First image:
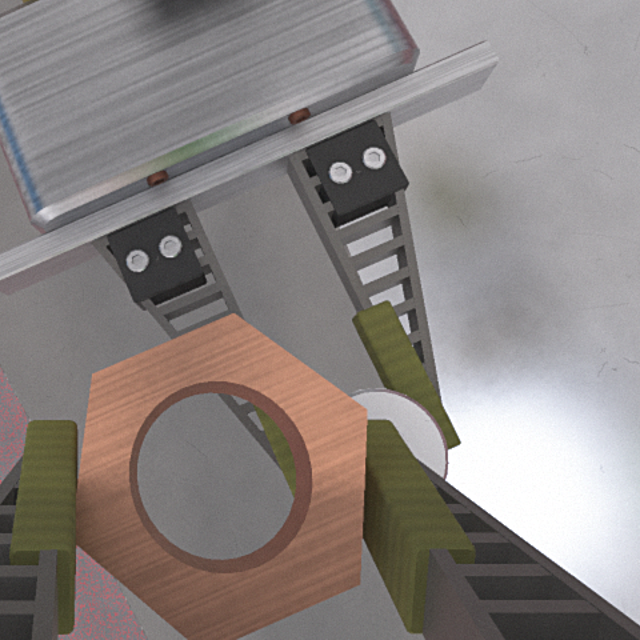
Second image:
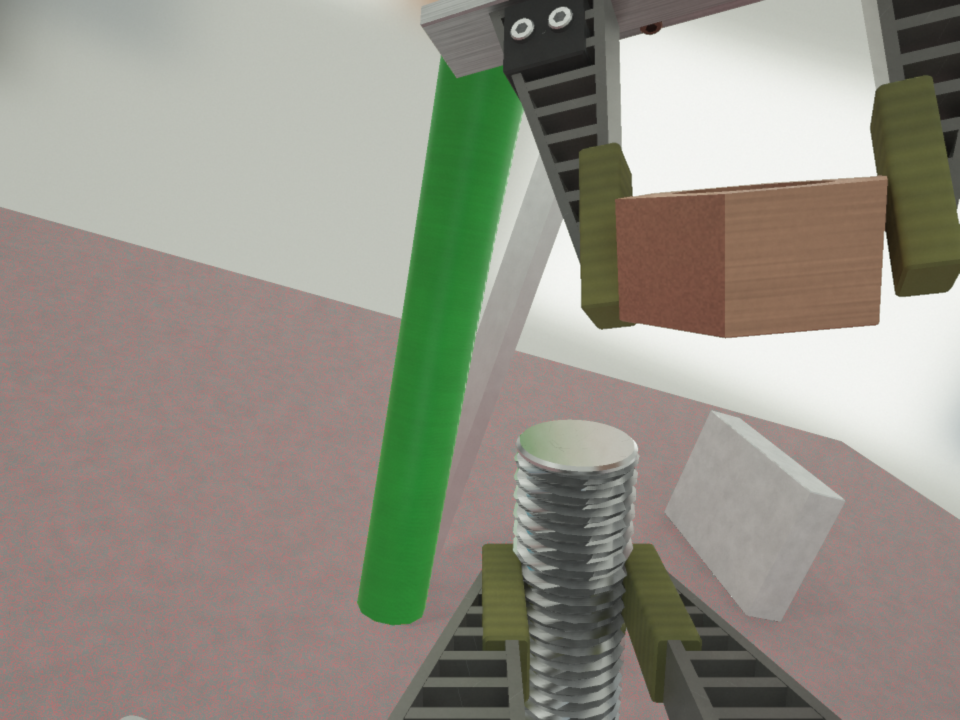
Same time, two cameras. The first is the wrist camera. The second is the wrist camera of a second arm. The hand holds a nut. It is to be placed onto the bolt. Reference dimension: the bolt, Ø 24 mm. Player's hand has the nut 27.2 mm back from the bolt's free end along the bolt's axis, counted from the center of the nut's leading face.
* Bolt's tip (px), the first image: [382, 453]
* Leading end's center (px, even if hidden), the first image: [216, 473]
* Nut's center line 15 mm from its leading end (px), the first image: [218, 474]
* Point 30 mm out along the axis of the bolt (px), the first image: [399, 444]
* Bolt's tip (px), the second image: [576, 441]
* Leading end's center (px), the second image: [749, 309]
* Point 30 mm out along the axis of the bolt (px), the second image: [583, 286]
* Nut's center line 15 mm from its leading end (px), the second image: [750, 220]
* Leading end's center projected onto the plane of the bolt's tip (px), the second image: [732, 455]
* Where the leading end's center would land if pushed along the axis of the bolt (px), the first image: [227, 477]

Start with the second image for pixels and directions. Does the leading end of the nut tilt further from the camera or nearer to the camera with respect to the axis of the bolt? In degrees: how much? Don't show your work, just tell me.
2 degrees nearer

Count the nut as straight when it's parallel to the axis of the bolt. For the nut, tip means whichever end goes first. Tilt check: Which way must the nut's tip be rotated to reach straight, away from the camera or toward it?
The tip must be rotated 2° away from the camera.

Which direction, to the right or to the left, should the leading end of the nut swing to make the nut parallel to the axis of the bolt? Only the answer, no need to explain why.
Left

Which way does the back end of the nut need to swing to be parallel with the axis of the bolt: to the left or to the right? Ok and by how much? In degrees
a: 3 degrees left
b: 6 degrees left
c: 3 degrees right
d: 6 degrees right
d
